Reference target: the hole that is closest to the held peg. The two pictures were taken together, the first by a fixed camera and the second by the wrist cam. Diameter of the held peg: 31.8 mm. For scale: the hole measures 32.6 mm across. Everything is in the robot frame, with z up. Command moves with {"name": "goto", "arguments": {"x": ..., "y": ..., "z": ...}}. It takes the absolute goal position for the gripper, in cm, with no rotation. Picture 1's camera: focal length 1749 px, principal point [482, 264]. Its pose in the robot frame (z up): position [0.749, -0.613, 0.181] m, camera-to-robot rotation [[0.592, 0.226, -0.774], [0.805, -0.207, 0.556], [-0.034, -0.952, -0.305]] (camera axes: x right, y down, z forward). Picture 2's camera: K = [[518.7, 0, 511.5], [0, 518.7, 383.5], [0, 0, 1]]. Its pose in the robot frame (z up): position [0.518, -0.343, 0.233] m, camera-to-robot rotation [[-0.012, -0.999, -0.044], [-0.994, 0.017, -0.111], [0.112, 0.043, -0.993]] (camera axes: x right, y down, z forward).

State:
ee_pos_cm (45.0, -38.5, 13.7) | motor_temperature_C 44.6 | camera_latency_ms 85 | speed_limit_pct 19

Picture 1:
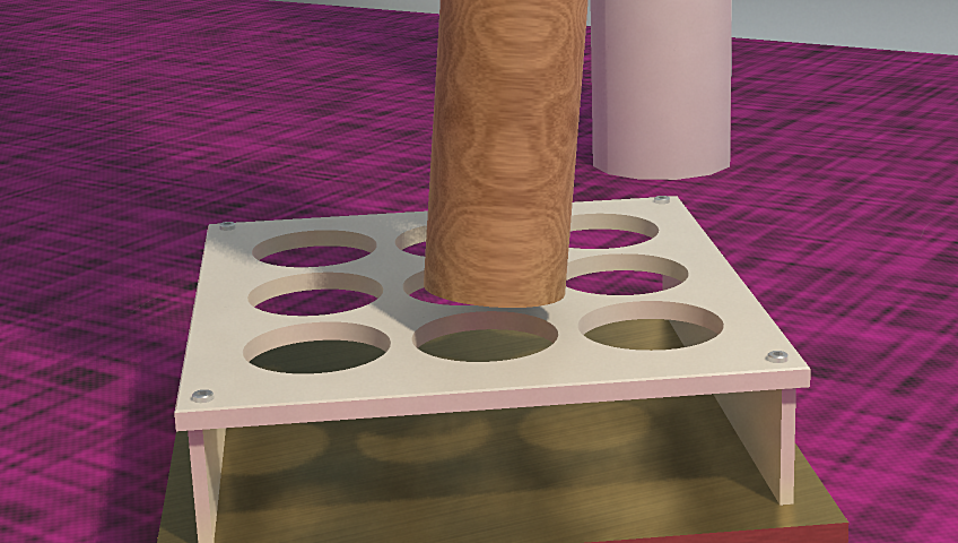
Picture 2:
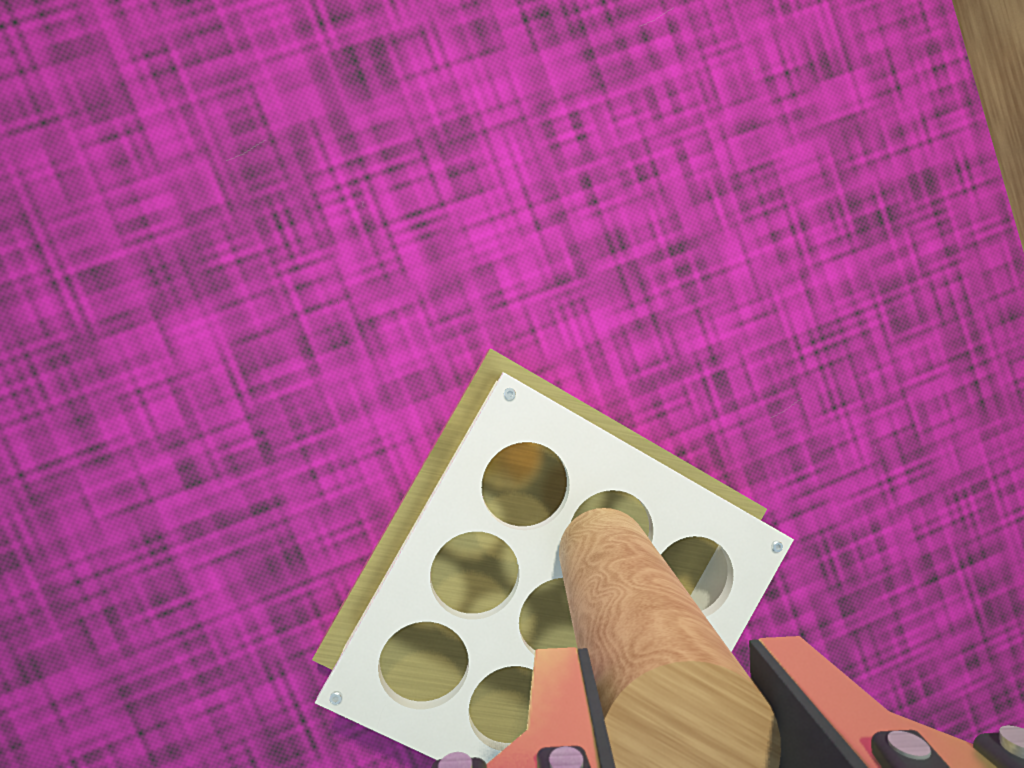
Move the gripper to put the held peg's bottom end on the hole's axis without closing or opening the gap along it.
{"name": "goto", "arguments": {"x": 45.4, "y": -39.1, "z": 13.7}}
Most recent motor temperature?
44.6 C
